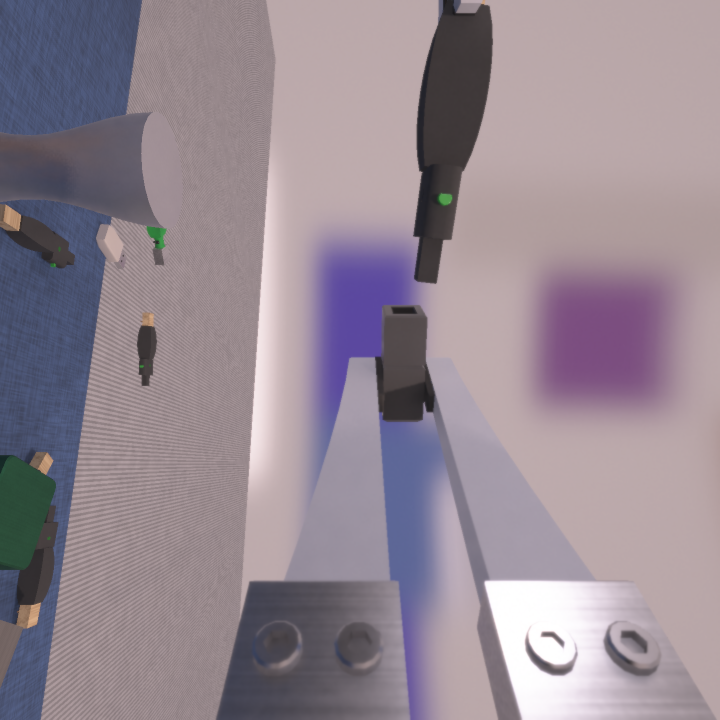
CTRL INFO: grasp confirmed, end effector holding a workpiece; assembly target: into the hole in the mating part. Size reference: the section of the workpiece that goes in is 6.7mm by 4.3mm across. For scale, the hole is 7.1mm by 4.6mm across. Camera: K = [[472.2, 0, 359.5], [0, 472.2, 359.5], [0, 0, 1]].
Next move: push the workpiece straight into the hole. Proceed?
Not yet. Tilt the workpiece's tail end 6° left and 5° closer to the camera, pivoting on its tip. Shift the workpiece 4.4 mm left and 9.0 mm closer to the camera. Then guide it straight in.
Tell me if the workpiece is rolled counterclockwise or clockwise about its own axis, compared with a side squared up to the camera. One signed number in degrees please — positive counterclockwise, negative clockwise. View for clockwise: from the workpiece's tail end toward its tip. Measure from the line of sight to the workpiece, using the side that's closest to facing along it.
9
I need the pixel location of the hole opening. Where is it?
[403, 310]
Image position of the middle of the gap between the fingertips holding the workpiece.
[458, 25]
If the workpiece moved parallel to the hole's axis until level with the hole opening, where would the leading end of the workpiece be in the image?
[423, 301]
